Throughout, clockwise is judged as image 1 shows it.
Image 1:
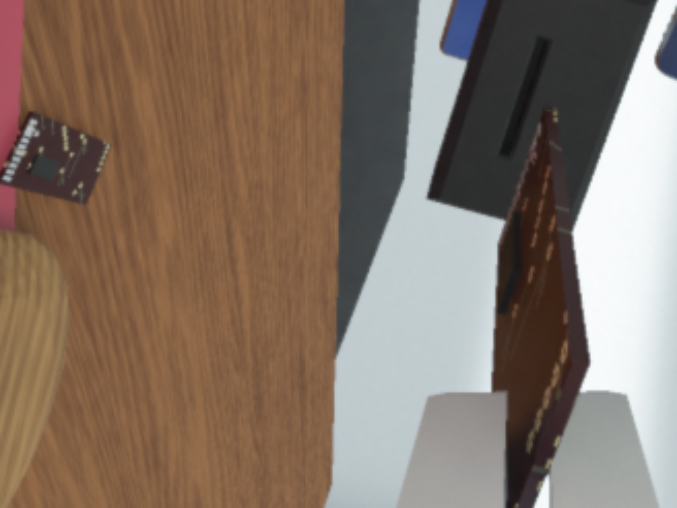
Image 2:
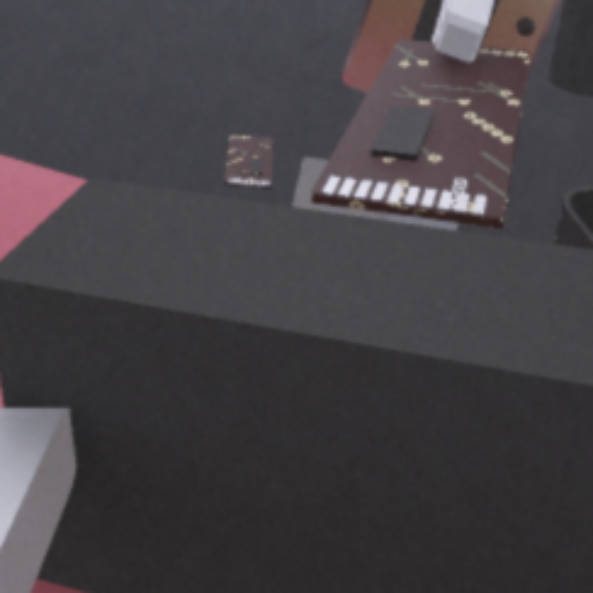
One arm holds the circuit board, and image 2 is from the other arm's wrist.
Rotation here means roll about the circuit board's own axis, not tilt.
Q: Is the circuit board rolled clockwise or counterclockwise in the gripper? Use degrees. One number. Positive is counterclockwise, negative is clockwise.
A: -18
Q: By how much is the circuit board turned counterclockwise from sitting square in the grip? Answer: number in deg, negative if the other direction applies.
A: -18
